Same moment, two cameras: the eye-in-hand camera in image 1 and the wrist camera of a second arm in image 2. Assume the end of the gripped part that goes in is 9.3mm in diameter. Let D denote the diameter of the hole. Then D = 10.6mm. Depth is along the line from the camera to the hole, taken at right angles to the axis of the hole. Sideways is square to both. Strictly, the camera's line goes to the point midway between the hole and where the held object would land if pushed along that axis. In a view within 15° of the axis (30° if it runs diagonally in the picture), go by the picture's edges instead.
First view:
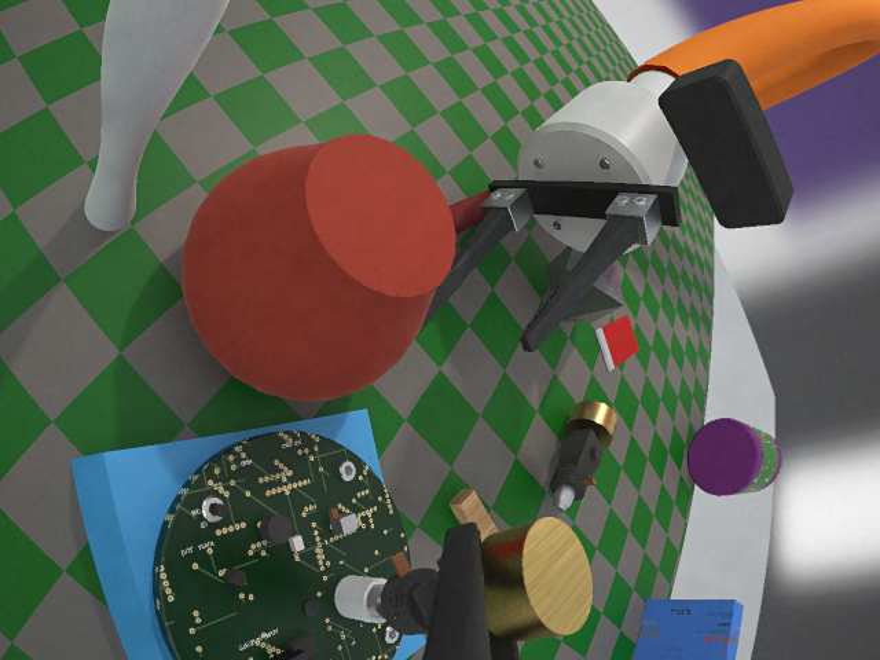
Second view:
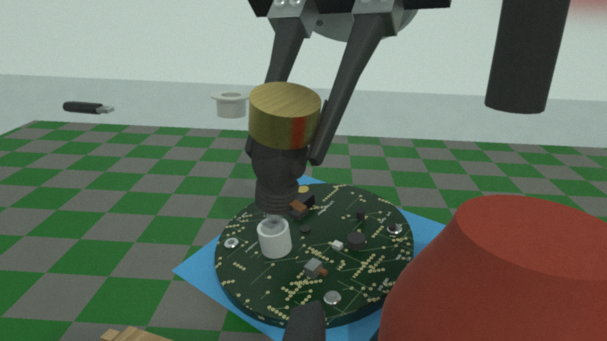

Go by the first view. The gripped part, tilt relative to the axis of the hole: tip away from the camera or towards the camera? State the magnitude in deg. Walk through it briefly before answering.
If it were straight, the gripped part would be seen about 46° from end-on
It's seen about 37° from end-on
Its tail end leans 46 - 37 = 9° towards the camera, so its tip points away from the camera
Final answer: 9° away
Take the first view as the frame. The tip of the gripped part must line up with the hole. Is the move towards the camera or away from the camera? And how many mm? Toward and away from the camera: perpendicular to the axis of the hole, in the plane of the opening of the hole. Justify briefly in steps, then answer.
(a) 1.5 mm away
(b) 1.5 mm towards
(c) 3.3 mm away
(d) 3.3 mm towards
The first view: tip at (381,606), hole at (380,601)
The second view: tip at (274,219), hole at (272,226)
Let g be the gap along the axis, d the offset away from the first view's camera, and s the offset downward in the first view
s ≈ 1.6 mm
In the first view it looks 0.6 mm out along the axis: 0.72 g + 0.69 d - 0.01 s = 0.6
In the second view it looks 1.2 mm across the axis (right is positive): -0.99 d - 0.16 s = 1.2
Solving: g = 2.3 mm, d = -1.5 mm
Final answer: a
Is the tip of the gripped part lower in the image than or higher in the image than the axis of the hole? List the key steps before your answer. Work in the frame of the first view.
Tip at (381,606), hole at (380,601)
Gap along the axis ≈ 2.2 mm
Pushed straight in, it lands at (376,605)
Its miss has a component of 5.3 px down in the image
Scale that way ≈ 3.29 px/mm
Offset = 5.3 / 3.29 = 1.6 mm
Final answer: Lower
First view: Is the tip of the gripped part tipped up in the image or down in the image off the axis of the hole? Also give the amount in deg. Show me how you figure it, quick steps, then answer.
Tip at (381,606)
50 mm back along its center line: (523,583)
If it were straight, that would be at (544,620)
The difference has a component of 35.0 px up in the image
At about 4.34 px/mm, that's 35.0 / 4.34 = 8.1 mm
Its tail end leans asin(8.1 / 50) = 9° that way, so its tip points down in the image
Final answer: 9° down
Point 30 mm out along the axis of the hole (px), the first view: (466,610)
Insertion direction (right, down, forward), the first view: [-0.80, 0.26, 0.54]
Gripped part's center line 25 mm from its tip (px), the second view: (278,175)
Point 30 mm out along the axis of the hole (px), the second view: (261,168)
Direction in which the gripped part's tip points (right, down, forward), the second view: [-0.11, 0.79, 0.61]
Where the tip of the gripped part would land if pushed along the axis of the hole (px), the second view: (274,223)
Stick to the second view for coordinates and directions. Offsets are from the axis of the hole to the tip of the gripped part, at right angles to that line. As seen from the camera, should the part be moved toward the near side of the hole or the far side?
near
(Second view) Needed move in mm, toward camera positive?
1.8 mm
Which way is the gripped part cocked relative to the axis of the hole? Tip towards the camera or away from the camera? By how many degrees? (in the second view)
8° away
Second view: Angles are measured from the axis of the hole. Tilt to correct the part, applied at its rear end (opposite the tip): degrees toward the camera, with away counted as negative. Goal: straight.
-8°
